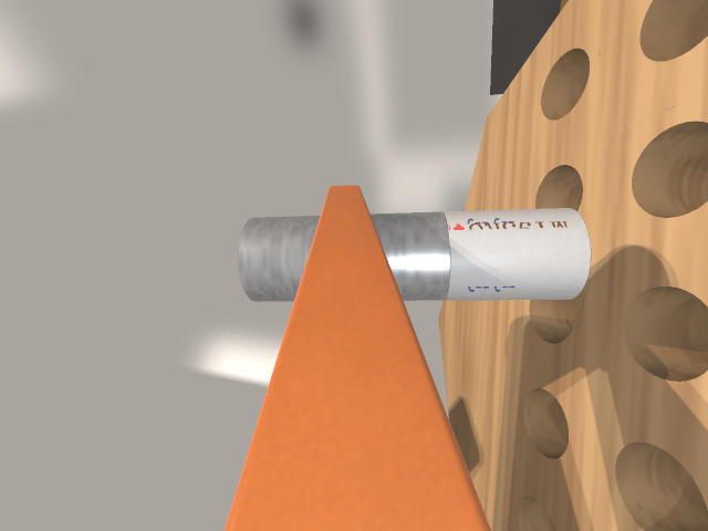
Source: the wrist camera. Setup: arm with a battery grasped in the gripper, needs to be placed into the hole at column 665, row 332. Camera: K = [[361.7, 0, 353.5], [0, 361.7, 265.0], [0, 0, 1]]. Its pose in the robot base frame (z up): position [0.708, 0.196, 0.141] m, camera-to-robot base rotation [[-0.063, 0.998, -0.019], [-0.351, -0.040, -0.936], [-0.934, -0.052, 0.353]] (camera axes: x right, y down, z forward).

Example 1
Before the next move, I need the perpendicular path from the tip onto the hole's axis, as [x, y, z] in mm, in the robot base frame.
[14.8, 2.8, -1.9]

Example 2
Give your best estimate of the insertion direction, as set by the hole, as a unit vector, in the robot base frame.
[-0.01, -0.51, -0.86]

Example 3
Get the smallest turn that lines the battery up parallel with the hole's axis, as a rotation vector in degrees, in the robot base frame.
[-16, -3, 2]

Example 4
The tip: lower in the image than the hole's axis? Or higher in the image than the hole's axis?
higher

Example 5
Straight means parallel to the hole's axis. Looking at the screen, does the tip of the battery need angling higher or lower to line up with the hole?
Lower

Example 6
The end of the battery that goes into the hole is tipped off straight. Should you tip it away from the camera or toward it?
away

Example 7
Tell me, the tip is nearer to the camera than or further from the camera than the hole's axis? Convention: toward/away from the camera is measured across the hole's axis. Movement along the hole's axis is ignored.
further

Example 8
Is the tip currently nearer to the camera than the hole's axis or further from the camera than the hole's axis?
further
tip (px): (567, 253)
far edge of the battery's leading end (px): (547, 256)
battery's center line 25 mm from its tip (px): (440, 256)
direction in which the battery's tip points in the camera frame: [1.00, -0.02, -0.10]
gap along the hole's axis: 20.2 mm
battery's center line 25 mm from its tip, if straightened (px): (451, 246)
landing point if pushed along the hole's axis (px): (651, 259)
